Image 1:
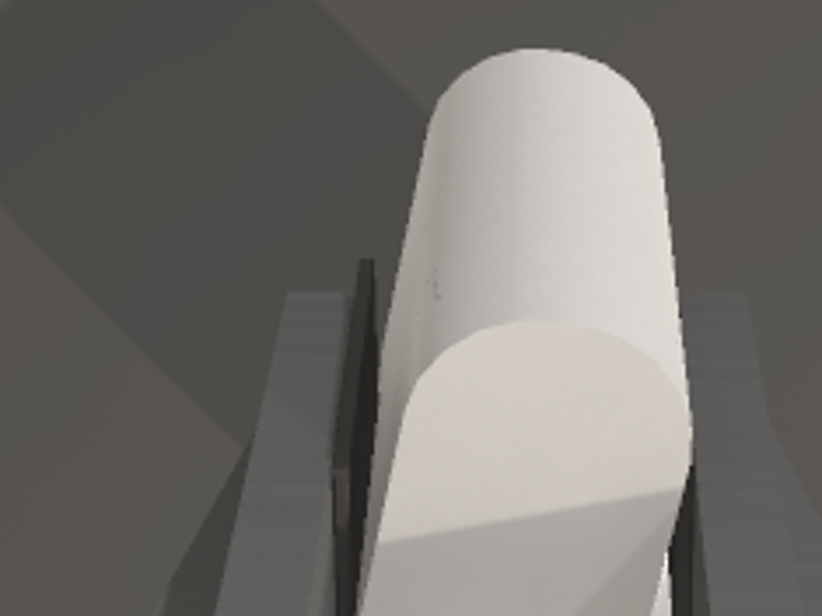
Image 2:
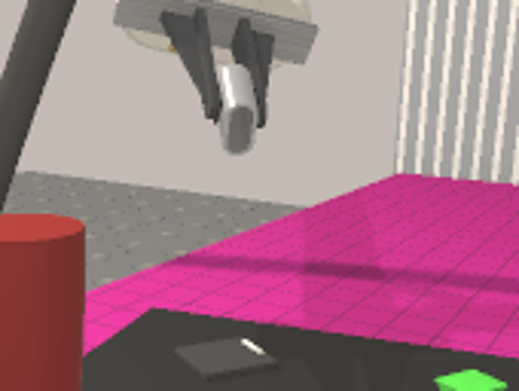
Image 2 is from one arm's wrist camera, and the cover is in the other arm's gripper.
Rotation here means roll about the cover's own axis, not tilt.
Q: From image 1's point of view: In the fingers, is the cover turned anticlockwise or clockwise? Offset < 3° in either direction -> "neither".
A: clockwise
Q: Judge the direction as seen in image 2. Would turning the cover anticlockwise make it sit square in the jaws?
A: no
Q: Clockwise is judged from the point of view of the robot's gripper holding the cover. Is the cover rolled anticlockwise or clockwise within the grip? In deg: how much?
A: clockwise, 11.7°
